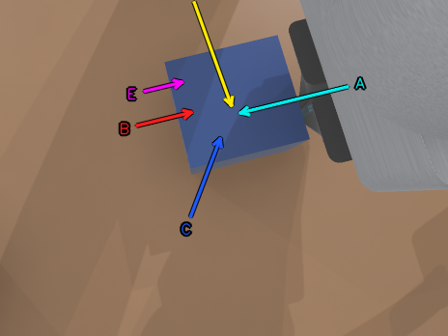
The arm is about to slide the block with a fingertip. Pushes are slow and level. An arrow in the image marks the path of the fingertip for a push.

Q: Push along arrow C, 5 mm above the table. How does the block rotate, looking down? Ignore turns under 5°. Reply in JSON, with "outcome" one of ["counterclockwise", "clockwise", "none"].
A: {"outcome": "clockwise"}
